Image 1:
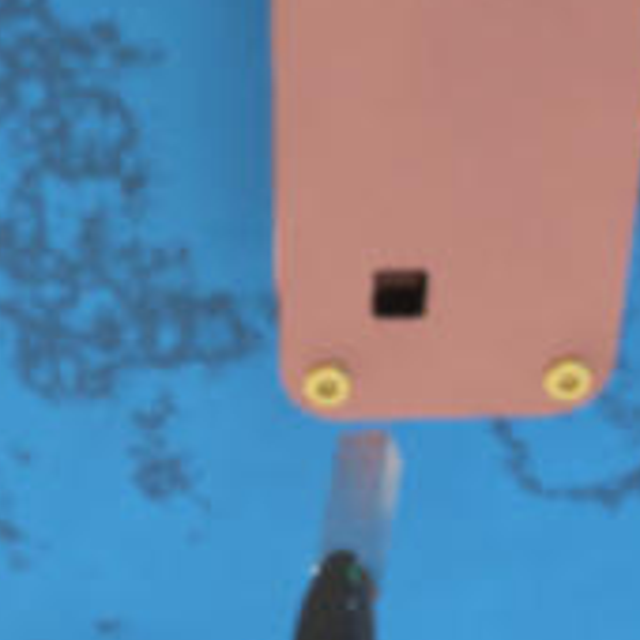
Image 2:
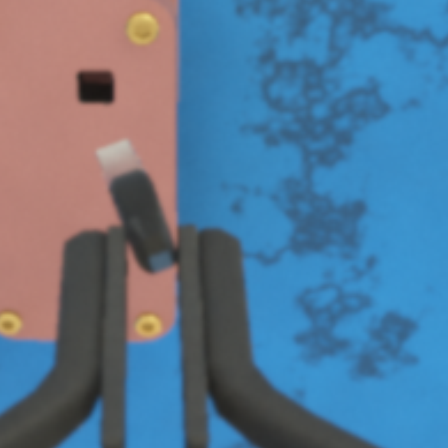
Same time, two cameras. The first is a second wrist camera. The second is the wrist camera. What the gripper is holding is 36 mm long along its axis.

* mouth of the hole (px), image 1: [400, 294]
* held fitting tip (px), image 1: [369, 447]
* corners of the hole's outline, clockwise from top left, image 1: [374, 271], [427, 270], [425, 317], [373, 318]
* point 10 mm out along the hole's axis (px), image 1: [409, 338]
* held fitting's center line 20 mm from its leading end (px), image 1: [342, 613]
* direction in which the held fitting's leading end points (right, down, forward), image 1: [0.15, -0.78, 0.61]
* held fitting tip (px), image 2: [117, 161]
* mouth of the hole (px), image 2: [95, 87]
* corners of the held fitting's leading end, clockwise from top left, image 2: [93, 150], [128, 138], [140, 171], [106, 184]
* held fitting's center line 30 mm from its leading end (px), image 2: [149, 234]
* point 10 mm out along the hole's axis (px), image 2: [90, 117]
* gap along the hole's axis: 26.9 mm
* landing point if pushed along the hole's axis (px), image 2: [128, 74]
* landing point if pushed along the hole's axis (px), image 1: [350, 315]
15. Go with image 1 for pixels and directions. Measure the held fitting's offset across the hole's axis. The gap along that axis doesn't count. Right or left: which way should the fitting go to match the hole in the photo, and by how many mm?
Right, 5.9 mm
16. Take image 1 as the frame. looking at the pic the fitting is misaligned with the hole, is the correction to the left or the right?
to the right
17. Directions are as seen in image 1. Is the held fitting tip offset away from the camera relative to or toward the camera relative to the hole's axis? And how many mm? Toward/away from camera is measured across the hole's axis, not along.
away, 1.6 mm
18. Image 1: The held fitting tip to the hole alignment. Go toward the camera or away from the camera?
toward
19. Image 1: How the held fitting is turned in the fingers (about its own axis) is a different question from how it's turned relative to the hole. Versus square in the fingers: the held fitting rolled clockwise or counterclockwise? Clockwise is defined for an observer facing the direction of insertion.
counterclockwise
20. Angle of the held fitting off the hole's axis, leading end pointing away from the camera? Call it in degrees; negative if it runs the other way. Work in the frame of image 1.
-14
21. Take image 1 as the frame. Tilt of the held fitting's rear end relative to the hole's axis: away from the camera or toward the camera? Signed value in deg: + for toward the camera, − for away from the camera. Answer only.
-14
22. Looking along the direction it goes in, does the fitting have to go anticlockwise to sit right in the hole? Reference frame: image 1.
No
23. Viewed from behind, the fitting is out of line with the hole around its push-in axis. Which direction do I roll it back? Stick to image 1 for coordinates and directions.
Clockwise
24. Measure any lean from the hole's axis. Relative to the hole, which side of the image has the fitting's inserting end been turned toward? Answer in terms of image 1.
Right
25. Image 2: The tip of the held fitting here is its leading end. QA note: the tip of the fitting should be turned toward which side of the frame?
Right
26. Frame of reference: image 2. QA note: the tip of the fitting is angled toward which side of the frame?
Left
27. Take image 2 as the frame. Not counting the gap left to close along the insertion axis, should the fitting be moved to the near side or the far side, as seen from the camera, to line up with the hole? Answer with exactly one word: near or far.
far
